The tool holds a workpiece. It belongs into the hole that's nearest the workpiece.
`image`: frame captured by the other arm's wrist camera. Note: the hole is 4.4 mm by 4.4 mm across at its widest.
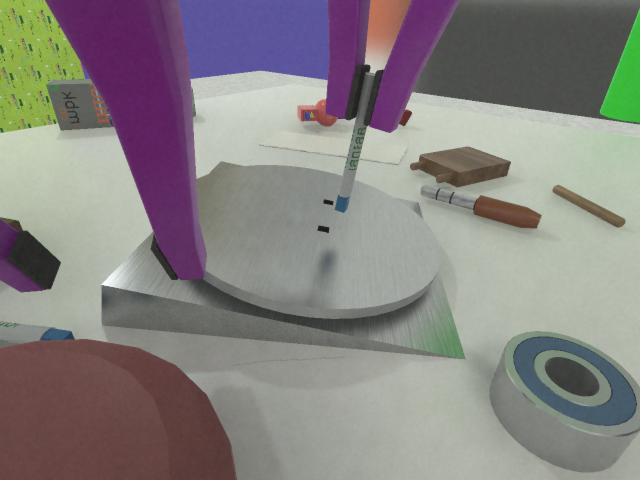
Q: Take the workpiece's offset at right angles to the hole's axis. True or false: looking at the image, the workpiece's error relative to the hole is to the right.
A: True
